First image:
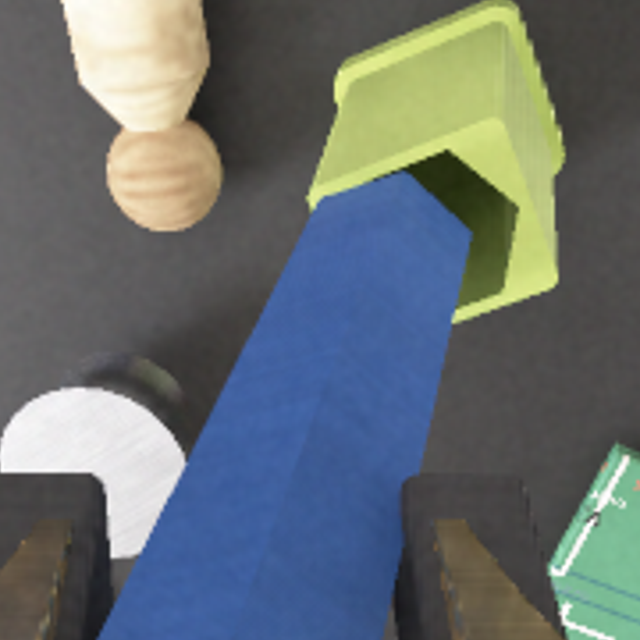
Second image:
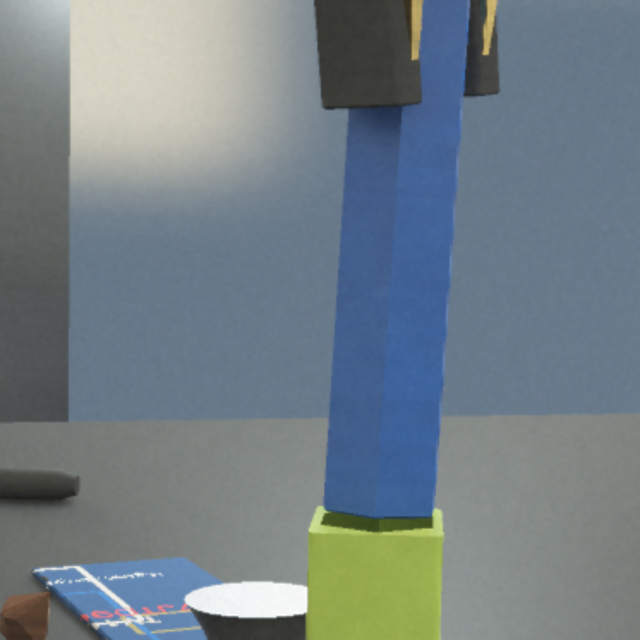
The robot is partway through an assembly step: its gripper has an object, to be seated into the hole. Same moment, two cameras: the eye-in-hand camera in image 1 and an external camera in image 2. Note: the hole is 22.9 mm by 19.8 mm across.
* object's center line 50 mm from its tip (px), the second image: [398, 236]
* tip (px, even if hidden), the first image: [388, 256]
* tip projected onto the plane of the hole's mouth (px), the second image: [379, 513]

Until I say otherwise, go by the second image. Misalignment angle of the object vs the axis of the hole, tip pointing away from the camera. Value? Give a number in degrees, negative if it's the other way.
-2

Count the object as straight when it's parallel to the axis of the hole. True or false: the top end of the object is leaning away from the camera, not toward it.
True
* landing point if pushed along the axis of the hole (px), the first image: [388, 254]
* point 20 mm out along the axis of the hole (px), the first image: [425, 300]

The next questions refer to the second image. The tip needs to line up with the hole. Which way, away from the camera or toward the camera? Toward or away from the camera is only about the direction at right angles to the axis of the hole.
toward

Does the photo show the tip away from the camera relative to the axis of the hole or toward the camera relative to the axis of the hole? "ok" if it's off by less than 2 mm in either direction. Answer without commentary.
away
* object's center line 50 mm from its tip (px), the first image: [328, 428]

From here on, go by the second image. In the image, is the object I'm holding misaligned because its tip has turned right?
No
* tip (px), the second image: [379, 510]
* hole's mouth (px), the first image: [433, 238]
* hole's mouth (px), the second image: [377, 520]
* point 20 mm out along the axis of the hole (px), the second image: [381, 409]

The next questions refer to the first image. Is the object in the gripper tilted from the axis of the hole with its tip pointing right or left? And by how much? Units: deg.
right, 3°

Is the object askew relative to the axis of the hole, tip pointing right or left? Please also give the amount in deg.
right, 3°
